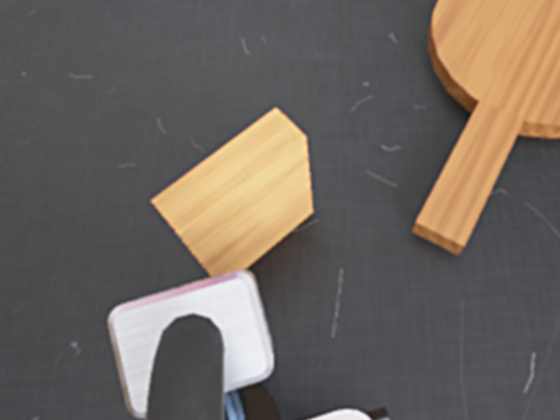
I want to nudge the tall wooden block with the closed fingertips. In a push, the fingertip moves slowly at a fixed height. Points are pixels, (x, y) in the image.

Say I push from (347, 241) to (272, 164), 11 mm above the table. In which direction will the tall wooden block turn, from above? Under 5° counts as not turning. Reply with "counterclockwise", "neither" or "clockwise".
counterclockwise
